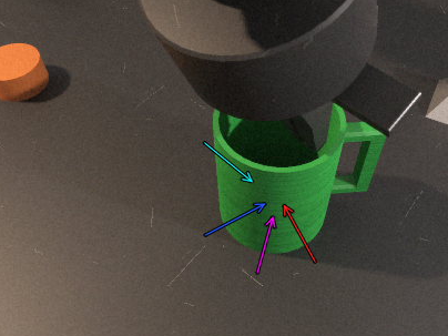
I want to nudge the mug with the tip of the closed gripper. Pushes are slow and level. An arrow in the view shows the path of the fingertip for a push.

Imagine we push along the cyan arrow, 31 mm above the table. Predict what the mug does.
It slides, and turns counterclockwise by about 25° (seen from above).

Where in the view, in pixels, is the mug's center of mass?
(283, 172)

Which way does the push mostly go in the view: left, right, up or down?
right

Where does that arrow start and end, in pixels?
From (204, 142) to (251, 181)
